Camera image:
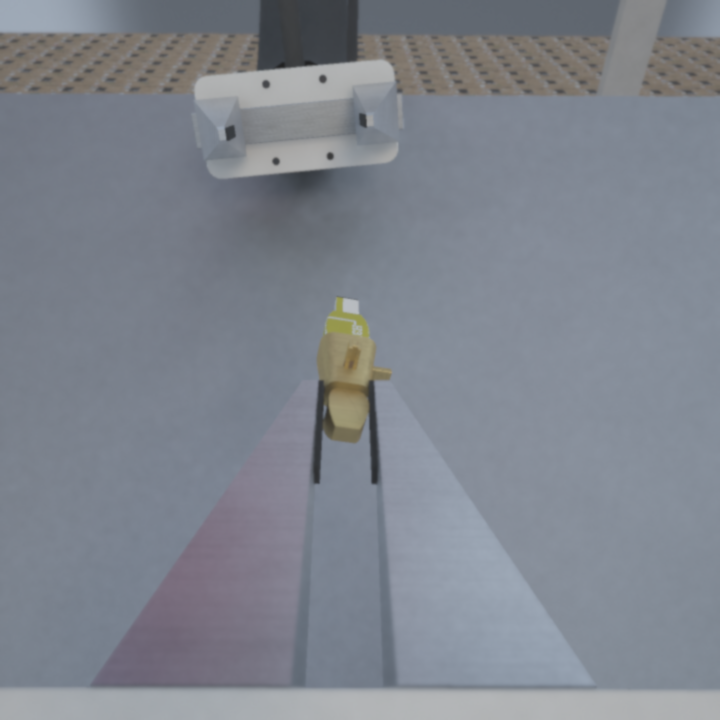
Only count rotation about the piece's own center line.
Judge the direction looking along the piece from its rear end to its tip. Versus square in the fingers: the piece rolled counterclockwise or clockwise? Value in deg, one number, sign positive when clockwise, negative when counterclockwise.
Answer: +11
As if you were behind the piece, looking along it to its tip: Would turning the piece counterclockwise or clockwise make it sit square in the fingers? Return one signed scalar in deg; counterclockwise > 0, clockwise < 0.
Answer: +11
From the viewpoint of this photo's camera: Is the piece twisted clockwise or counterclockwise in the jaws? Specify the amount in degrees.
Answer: Clockwise, 11°
